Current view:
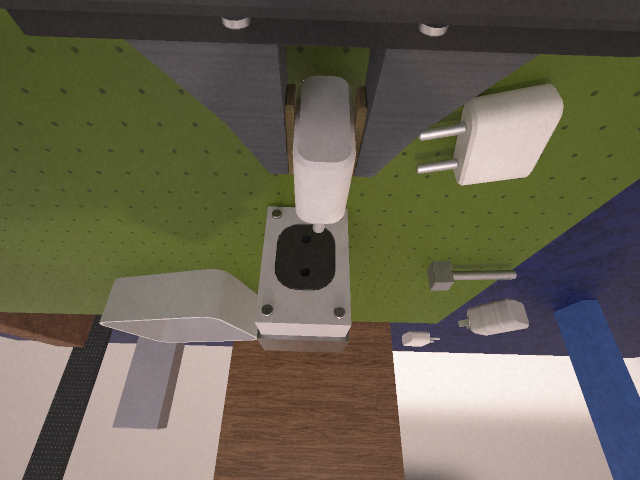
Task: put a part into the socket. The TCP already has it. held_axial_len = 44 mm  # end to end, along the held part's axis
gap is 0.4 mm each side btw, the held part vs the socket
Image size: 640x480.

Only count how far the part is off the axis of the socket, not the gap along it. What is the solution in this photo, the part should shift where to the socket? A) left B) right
A
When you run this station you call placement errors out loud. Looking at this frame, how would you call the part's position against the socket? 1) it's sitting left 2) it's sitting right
2
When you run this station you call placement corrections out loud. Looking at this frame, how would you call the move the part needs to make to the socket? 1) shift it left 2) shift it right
1
